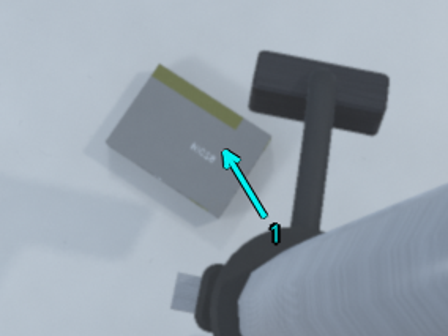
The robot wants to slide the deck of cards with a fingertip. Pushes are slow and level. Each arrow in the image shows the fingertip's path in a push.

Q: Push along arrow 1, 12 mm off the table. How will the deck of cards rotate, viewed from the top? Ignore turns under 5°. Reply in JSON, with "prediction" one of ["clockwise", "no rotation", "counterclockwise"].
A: {"prediction": "counterclockwise"}
